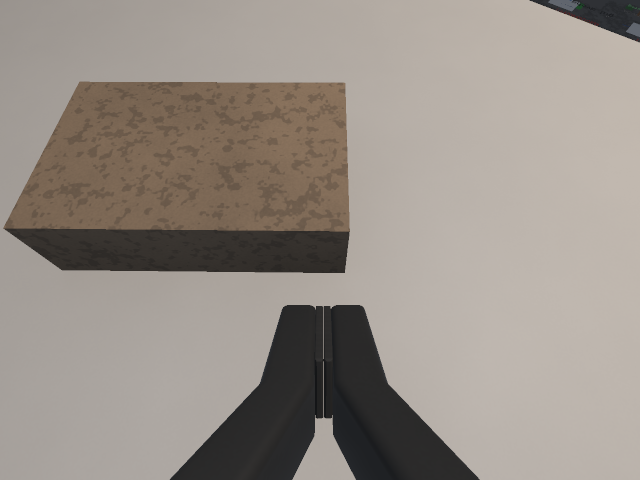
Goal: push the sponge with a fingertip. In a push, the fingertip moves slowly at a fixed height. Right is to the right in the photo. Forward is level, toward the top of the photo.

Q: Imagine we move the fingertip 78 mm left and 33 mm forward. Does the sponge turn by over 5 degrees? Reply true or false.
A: true

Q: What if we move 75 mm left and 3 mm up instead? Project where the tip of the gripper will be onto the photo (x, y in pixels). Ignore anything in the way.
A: (62, 329)

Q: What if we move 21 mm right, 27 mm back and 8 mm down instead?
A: (400, 436)

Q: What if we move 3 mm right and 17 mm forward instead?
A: (334, 278)
